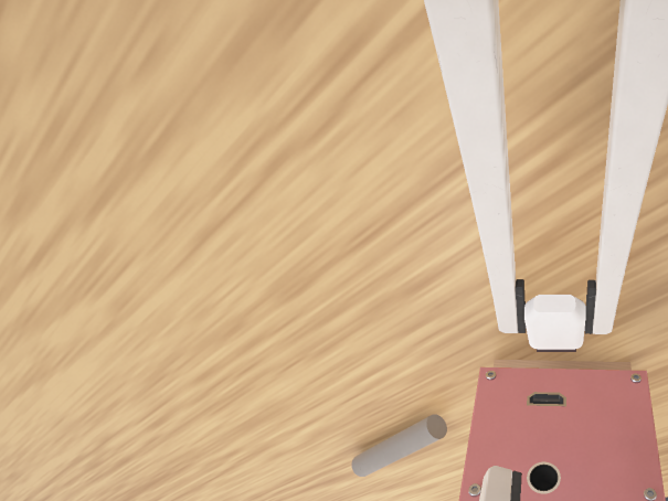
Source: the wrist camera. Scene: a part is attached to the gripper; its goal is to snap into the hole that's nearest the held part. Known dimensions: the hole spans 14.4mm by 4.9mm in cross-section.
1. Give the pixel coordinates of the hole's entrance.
(546, 399)
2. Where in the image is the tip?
(556, 346)
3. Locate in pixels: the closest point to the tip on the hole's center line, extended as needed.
(546, 340)
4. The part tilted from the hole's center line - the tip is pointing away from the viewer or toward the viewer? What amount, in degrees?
Away, 21°
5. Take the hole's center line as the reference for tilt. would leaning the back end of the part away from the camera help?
yes
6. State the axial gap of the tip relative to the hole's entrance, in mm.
37 mm
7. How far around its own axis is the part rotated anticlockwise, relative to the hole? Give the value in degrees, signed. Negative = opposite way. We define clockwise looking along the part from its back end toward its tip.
1
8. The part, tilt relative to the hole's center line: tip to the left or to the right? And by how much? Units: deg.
Right, 1°
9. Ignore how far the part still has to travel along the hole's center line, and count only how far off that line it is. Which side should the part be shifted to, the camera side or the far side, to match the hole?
The far side, 3 mm.
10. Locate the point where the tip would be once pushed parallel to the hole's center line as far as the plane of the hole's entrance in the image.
(555, 405)
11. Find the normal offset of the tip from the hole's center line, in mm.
5 mm
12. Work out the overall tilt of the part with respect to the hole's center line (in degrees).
21°
